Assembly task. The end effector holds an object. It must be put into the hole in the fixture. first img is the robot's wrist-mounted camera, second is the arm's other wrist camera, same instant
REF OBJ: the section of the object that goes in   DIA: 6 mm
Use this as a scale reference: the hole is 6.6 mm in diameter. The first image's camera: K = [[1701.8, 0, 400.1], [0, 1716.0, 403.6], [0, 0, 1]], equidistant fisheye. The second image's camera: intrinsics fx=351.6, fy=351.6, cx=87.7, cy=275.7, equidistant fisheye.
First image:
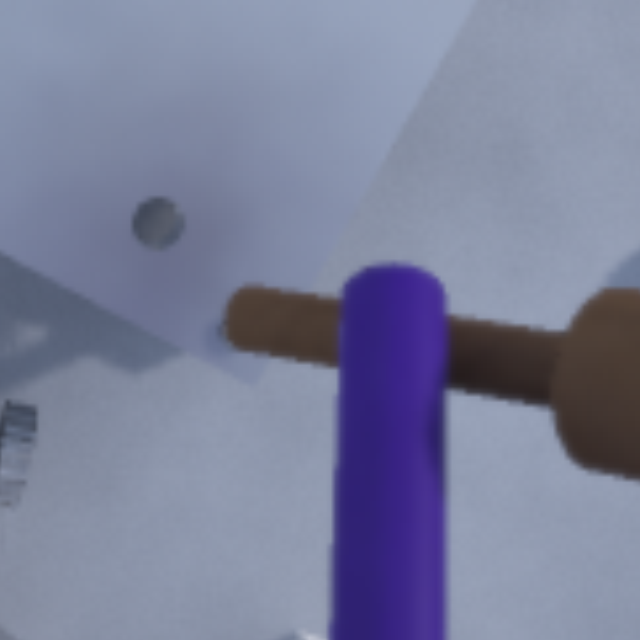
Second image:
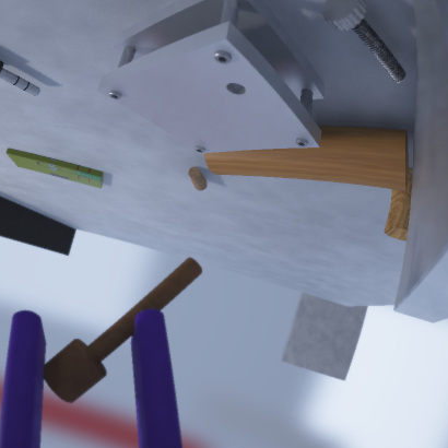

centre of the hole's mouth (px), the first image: (158, 223)
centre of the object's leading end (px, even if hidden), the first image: (244, 317)
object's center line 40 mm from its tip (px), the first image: (606, 379)
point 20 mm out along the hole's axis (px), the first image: (181, 247)
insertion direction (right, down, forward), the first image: [-0.27, -0.23, 0.93]
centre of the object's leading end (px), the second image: (196, 264)
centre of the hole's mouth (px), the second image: (236, 88)
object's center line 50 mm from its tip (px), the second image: (64, 378)
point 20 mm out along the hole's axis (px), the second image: (225, 141)
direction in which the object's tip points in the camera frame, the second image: [0.75, -0.66, -0.04]
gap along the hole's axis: 59.0 mm
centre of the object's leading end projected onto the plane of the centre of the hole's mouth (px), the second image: (237, 88)
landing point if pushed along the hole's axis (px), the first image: (157, 228)
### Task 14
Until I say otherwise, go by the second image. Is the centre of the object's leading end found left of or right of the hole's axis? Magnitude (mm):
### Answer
right, 0.3 mm
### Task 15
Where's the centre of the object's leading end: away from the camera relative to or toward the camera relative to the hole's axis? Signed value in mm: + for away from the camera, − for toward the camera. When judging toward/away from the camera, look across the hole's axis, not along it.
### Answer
-0.5
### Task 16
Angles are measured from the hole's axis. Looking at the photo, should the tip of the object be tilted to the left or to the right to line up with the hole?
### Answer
To the left.
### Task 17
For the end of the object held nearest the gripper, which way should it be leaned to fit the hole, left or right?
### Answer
right
